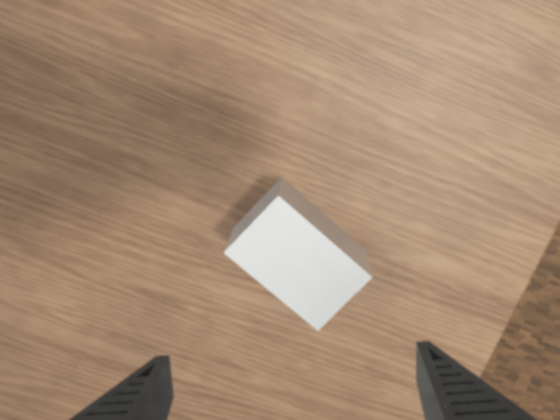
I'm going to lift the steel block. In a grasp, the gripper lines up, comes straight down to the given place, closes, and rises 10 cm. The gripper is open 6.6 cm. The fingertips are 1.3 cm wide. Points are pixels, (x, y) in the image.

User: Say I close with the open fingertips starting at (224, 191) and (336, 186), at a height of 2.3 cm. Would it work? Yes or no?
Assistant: No
